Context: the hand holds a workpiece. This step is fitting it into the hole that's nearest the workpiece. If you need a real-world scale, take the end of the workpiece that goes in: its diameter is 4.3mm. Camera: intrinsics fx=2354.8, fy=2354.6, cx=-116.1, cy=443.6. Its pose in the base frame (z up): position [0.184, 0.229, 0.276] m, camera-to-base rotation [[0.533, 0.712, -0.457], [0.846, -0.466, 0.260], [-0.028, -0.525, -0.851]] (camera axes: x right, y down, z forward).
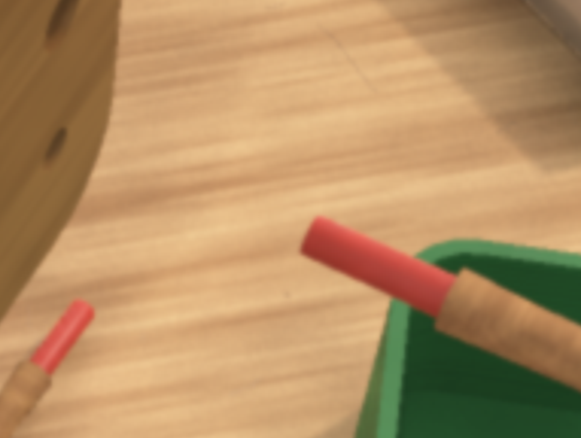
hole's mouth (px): (54, 149)
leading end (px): (309, 234)
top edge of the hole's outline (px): (64, 127)
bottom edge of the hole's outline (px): (45, 171)
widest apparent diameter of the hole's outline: 48 px
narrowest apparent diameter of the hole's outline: 13 px
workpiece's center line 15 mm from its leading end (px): (451, 299)
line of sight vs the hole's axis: 74 deg
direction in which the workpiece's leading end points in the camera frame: [-0.85, -0.44, 0.30]
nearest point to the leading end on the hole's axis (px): (302, 260)
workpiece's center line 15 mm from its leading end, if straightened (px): (452, 297)
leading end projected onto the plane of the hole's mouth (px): (59, 123)

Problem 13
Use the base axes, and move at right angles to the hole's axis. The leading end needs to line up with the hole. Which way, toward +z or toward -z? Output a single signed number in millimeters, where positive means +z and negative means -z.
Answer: -3.5

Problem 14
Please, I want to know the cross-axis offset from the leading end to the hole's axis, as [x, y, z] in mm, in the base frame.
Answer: [0.3, -0.6, -3.5]

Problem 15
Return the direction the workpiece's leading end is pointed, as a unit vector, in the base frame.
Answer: [-0.90, -0.43, 0.00]

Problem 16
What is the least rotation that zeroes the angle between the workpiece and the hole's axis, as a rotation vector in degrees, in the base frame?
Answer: [0, 0, 1]

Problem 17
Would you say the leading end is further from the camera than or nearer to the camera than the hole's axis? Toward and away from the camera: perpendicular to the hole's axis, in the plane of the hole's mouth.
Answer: nearer

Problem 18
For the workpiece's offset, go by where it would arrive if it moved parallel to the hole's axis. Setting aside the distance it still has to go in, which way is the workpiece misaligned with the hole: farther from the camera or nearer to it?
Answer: Nearer
